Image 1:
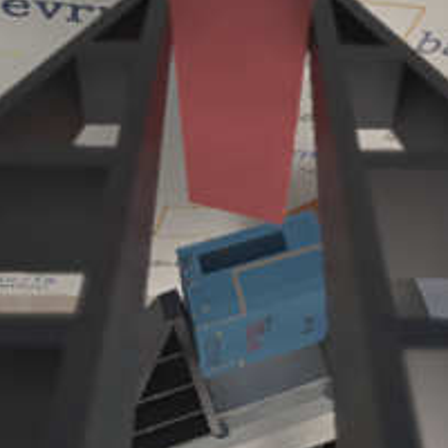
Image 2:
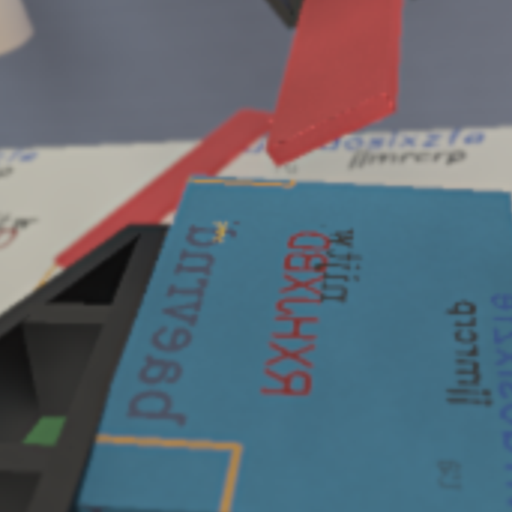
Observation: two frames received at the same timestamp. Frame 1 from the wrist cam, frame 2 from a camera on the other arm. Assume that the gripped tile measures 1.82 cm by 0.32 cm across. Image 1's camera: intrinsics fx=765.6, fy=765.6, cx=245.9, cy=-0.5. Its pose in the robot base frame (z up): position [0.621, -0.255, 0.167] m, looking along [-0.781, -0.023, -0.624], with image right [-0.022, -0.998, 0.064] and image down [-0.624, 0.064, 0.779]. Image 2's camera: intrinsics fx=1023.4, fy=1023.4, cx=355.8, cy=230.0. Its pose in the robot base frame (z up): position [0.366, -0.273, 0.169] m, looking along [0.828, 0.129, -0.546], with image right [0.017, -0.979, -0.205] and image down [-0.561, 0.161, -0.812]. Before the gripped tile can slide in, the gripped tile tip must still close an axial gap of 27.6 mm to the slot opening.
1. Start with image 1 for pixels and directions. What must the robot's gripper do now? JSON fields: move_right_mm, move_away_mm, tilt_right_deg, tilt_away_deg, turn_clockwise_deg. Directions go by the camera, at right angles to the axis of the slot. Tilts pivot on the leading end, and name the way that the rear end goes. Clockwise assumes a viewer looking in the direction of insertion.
{"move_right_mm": 1.4, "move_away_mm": 1.7, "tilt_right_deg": 0, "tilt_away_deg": 0, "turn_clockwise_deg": -31}
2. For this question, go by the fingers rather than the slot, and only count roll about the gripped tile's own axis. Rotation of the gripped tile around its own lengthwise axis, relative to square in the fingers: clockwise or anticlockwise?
Clockwise
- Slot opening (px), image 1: [243, 252]
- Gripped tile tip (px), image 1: [237, 206]
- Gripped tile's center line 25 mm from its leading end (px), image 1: [238, 141]
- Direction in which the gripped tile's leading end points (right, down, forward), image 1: [-0.02, 0.63, 0.77]
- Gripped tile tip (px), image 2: [329, 131]
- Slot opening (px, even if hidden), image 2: [326, 263]
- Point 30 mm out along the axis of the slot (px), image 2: [344, 131]
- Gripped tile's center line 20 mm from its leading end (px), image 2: [340, 66]
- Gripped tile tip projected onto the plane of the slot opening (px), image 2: [309, 253]
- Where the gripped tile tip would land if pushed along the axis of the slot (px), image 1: [236, 260]
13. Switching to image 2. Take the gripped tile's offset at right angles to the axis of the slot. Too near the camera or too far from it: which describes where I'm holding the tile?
Too near the camera.
